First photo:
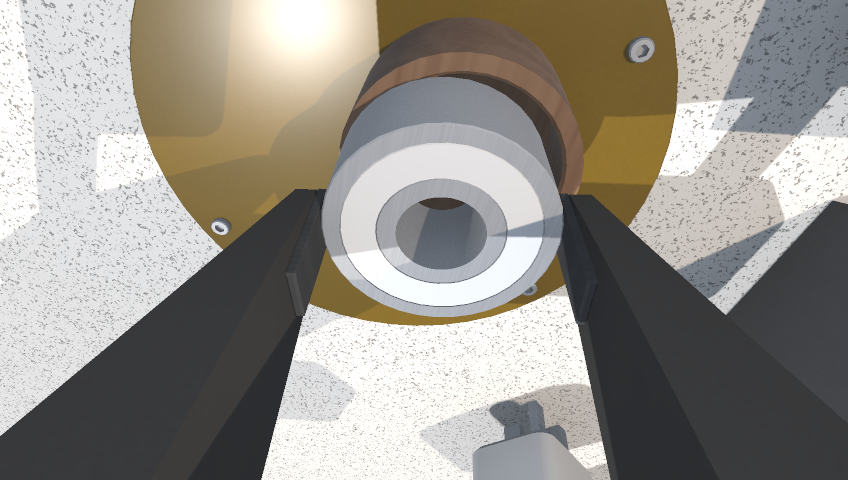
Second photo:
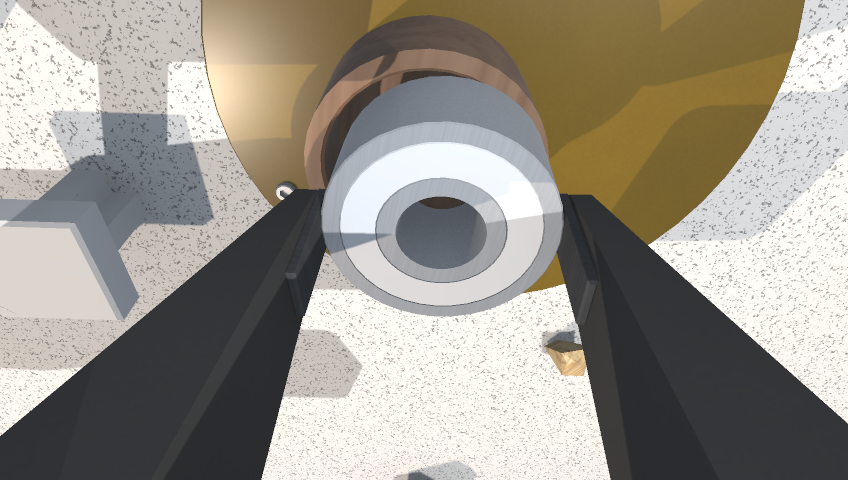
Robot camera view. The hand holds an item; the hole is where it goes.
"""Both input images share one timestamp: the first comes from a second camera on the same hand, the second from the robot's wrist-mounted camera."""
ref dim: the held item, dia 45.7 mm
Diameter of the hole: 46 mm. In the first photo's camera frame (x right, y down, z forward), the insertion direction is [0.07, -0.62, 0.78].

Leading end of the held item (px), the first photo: (442, 178)
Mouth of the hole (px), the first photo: (458, 175)
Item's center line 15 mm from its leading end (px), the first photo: (441, 216)
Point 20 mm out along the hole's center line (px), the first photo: (456, 229)
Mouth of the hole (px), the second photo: (426, 173)
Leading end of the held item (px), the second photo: (442, 177)
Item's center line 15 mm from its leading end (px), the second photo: (441, 216)
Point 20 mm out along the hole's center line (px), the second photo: (425, 225)
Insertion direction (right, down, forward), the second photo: [0.01, -0.62, 0.79]
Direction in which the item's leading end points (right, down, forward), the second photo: [0.04, -0.62, 0.78]
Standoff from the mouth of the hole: 1.4 mm
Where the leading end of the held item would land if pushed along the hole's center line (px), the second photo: (442, 174)
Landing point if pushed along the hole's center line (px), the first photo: (442, 174)
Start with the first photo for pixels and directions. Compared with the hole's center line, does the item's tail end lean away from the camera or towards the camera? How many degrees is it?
0°
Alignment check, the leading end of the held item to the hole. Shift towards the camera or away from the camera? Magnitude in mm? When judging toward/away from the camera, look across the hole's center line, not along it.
0.1 mm away
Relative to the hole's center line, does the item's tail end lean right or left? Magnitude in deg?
2° right
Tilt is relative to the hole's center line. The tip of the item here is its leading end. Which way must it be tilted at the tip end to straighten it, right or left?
right
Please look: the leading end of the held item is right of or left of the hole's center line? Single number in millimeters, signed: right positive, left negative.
-3.7
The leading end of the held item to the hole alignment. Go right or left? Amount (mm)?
3.7 mm right
